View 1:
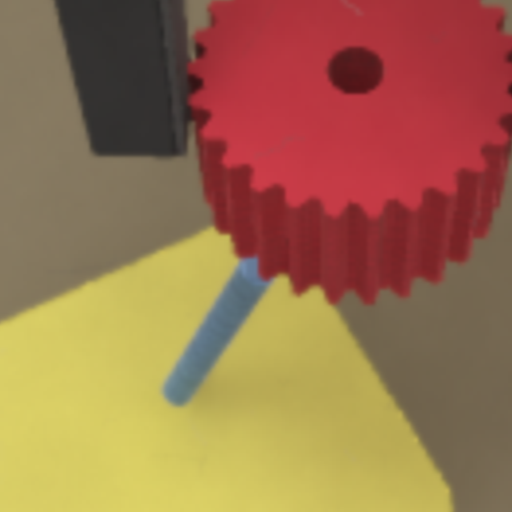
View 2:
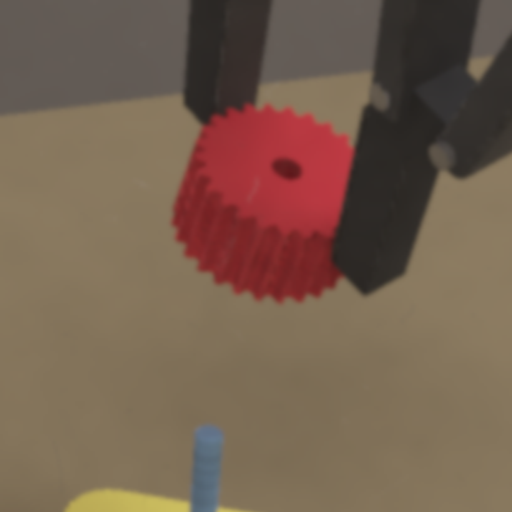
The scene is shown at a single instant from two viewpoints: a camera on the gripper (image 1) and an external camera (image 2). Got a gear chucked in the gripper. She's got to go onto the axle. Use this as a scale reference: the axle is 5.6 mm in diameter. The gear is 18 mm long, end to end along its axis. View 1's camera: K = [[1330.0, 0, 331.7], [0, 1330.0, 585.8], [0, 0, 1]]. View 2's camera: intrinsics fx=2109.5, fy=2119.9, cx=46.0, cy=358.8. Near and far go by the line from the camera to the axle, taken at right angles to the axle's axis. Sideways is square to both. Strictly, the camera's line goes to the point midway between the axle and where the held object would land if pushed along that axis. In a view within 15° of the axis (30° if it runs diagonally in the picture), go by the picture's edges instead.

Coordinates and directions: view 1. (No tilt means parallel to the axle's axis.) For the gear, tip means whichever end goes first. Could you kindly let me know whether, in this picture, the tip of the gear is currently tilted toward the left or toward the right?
The tip is tilted toward the right.
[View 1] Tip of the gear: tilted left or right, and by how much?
Right by 19°
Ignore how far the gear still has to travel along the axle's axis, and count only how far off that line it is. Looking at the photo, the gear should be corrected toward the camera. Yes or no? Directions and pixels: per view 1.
No
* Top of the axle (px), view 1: (259, 266)
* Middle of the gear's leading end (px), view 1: (352, 171)
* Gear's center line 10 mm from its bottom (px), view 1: (354, 116)
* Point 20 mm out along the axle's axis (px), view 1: (304, 197)
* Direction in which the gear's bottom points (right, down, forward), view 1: [0.00, 0.30, 0.95]
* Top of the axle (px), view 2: (209, 431)
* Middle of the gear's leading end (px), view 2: (260, 235)
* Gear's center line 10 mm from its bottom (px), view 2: (275, 197)
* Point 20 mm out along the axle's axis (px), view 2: (215, 343)
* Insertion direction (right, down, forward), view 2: [-0.02, 0.87, 0.50]
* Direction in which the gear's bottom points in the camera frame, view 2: [-0.20, 0.66, 0.73]
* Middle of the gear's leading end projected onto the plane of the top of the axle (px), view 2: (245, 420)
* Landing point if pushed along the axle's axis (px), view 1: (249, 319)
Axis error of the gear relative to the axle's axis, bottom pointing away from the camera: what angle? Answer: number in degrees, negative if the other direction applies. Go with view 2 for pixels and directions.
16
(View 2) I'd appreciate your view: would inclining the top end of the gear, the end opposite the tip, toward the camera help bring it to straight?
No
